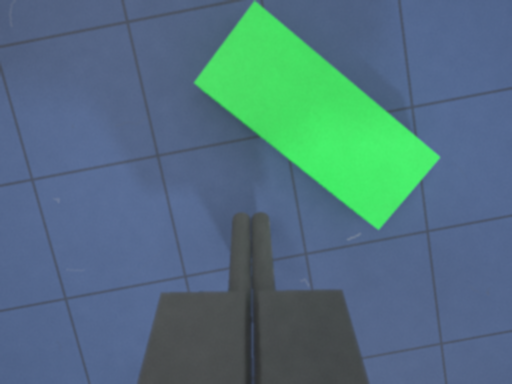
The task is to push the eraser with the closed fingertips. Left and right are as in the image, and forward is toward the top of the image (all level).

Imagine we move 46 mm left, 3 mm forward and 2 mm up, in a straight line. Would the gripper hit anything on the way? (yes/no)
no
